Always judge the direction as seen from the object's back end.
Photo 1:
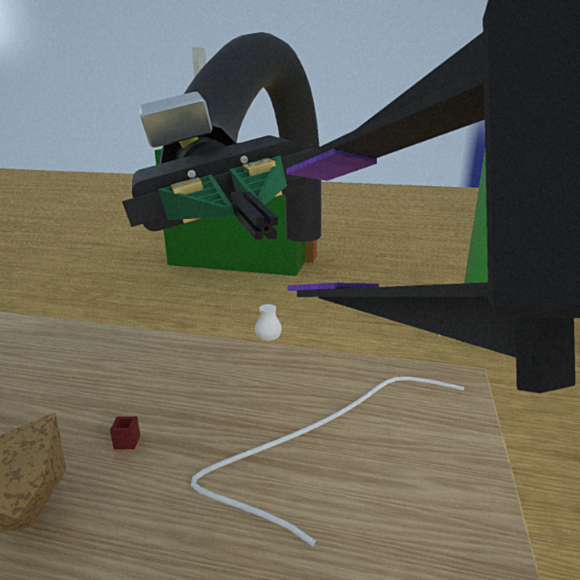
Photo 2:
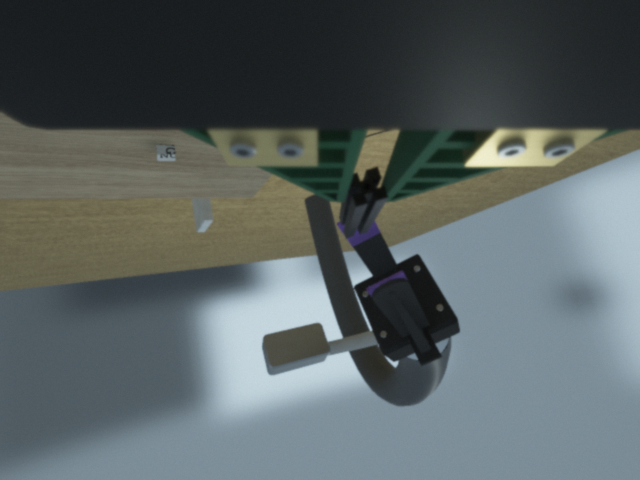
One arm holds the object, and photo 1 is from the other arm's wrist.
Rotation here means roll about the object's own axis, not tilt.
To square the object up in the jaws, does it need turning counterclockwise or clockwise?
clockwise

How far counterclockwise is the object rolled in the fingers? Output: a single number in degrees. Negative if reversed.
17

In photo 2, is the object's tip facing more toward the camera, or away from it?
away
